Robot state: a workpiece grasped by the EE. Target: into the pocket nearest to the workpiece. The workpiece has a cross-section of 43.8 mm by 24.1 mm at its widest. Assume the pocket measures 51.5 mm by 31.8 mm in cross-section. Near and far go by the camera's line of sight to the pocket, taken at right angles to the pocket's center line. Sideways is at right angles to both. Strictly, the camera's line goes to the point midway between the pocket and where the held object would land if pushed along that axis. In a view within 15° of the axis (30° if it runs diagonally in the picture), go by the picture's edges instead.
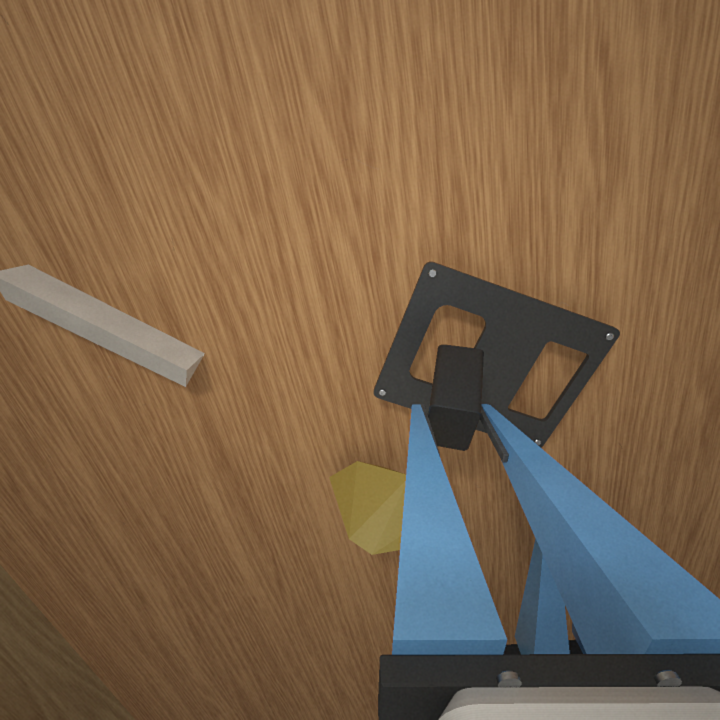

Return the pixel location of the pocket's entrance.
(446, 349)
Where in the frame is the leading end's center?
(456, 370)
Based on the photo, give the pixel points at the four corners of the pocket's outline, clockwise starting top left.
(439, 301), (490, 319), (452, 392), (406, 377)
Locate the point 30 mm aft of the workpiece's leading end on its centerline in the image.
(451, 415)
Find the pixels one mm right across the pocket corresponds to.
1.7
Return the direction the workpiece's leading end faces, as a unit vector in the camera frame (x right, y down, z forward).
[0.23, -0.78, 0.58]
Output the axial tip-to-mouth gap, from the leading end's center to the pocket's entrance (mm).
14.0 mm
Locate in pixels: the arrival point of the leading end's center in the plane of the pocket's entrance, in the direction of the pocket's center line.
(452, 359)
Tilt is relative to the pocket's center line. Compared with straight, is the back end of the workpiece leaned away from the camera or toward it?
Away from the camera
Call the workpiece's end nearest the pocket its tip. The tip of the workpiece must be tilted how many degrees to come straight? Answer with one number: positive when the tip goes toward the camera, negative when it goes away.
-22°
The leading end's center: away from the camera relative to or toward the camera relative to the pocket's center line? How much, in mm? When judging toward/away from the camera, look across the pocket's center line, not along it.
away, 7.7 mm
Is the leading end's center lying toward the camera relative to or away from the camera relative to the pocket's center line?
away
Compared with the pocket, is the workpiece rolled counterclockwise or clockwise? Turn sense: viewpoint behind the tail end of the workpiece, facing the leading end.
counterclockwise
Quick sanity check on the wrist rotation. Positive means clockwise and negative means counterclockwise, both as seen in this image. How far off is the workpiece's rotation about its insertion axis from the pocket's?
-19°
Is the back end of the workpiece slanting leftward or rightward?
It slants leftward.
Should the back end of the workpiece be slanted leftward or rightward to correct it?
It should be slanted rightward.
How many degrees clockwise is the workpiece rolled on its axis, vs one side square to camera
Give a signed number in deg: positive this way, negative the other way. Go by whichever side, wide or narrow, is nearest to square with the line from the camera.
4
